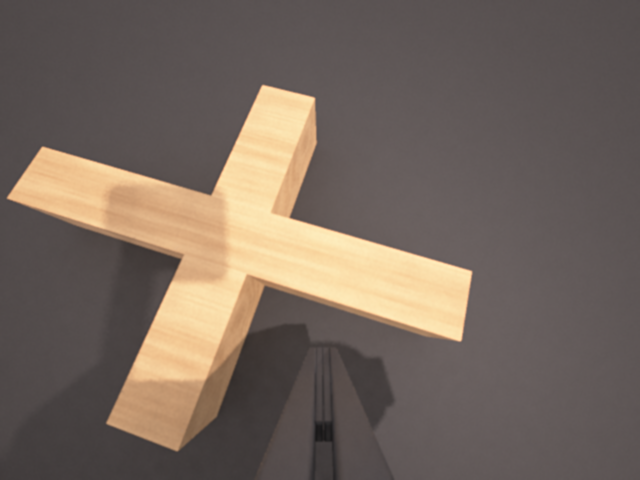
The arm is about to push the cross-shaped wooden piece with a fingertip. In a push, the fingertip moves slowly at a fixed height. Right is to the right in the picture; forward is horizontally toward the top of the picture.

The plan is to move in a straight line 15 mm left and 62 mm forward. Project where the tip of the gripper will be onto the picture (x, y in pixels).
(284, 185)

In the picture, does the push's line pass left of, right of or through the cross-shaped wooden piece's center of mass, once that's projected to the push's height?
Right of it

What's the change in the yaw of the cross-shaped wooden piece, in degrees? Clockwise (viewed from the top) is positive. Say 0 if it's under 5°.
-28

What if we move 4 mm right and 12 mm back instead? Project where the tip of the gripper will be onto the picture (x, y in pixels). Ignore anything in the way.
(336, 395)

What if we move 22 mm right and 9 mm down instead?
(385, 352)
